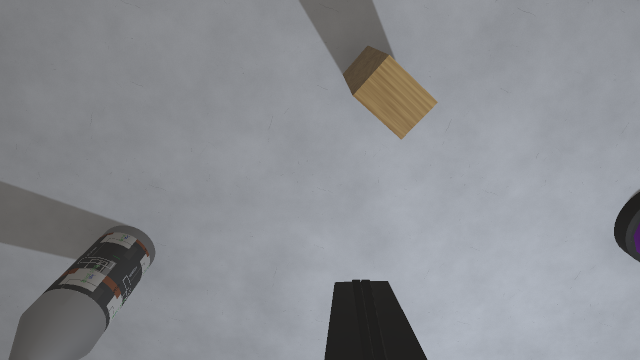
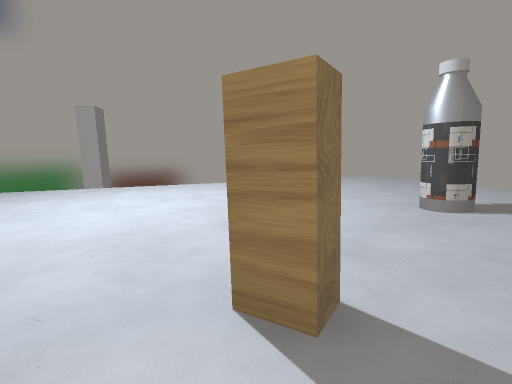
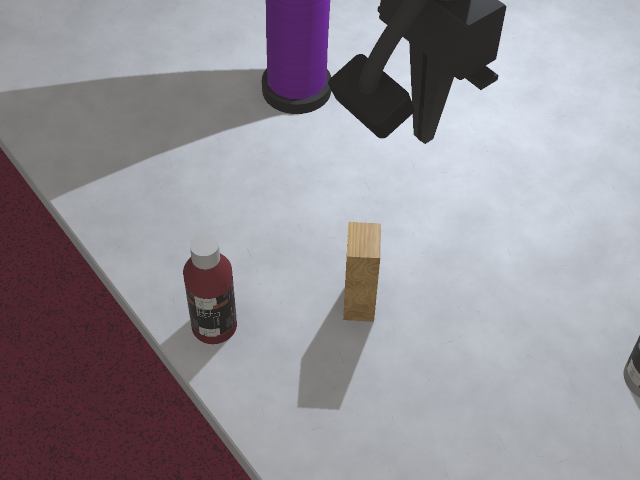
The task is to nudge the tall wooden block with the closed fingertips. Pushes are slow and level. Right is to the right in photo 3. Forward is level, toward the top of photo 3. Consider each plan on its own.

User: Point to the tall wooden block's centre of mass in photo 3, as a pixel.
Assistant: [361, 273]

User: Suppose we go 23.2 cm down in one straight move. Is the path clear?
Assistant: Yes.

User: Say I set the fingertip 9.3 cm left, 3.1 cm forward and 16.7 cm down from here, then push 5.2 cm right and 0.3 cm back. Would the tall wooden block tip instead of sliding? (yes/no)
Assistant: yes
